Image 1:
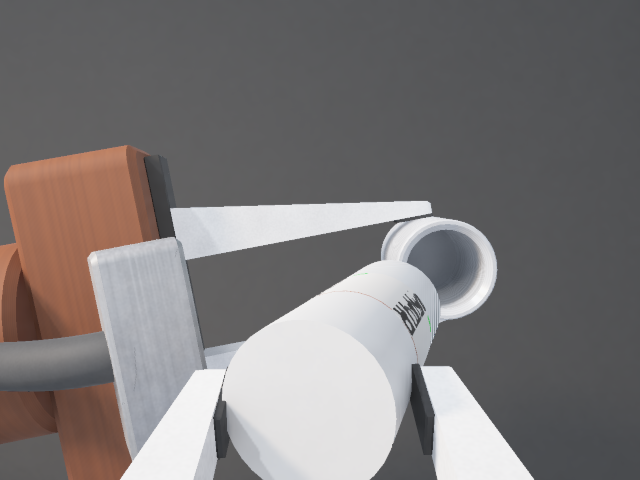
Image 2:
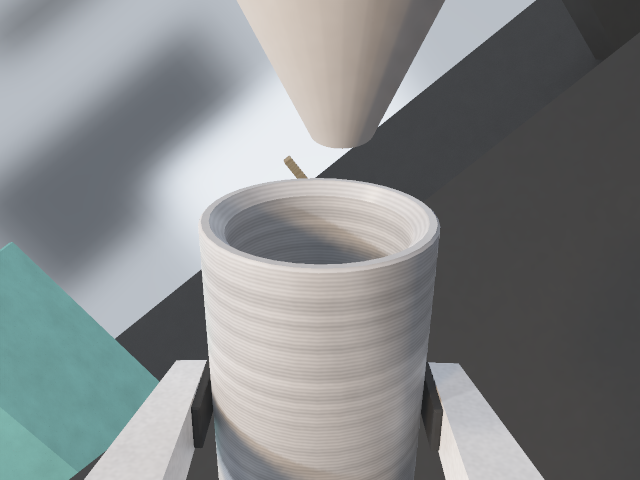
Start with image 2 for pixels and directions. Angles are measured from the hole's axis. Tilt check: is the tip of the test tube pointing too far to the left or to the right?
right
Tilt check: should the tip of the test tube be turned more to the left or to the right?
left
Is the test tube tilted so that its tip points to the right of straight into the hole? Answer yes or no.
yes
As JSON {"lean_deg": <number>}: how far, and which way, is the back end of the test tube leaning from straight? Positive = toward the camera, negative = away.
{"lean_deg": 16}
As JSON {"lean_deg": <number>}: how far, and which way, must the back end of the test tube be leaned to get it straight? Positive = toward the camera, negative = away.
{"lean_deg": -16}
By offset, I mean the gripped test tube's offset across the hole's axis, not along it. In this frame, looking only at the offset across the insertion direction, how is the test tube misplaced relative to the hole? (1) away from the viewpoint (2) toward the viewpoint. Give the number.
2
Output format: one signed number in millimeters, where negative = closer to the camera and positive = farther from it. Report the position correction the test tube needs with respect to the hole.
17.7
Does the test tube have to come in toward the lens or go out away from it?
out
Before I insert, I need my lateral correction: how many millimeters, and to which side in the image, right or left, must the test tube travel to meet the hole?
2.5 mm, left
